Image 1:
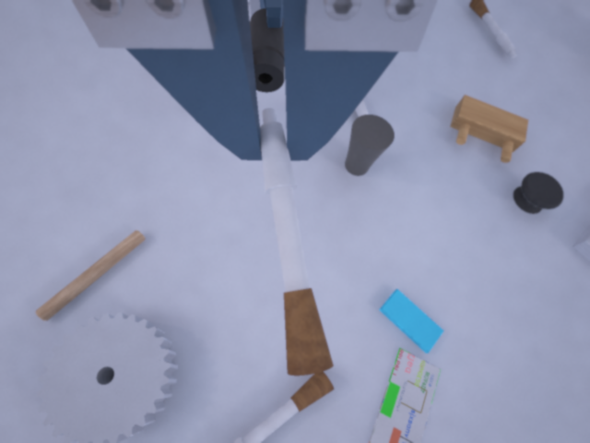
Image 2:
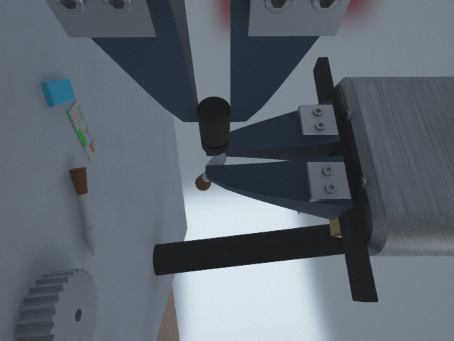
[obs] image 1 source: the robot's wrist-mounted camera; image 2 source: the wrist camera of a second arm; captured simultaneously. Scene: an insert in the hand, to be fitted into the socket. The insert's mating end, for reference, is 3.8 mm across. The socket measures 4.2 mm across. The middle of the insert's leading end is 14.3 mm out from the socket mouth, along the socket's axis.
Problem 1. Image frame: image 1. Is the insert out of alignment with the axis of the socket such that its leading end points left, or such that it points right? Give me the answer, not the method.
Left
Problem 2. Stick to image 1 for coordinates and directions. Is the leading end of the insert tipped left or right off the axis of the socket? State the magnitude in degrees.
Left, 11°
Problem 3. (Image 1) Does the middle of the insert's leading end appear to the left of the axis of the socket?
No
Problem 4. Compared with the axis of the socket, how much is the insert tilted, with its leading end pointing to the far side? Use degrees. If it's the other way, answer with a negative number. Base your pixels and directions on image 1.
-10
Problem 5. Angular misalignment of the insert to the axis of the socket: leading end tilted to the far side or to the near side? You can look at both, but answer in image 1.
Near side
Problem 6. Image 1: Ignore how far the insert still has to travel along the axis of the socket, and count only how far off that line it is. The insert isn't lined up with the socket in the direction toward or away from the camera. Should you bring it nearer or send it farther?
Farther
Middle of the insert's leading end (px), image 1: (268, 111)
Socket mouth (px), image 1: (265, 78)
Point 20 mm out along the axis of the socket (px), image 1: (262, 135)
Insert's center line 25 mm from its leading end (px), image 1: (282, 199)
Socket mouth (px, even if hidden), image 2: (215, 143)
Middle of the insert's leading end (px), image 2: (221, 155)
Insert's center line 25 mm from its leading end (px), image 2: (212, 168)
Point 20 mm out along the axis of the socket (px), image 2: (215, 163)
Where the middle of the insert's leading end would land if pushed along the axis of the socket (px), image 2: (222, 140)
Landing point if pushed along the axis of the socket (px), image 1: (269, 71)
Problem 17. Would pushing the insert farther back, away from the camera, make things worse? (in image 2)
Yes
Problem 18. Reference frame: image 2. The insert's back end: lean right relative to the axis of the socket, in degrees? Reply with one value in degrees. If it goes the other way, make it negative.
-11
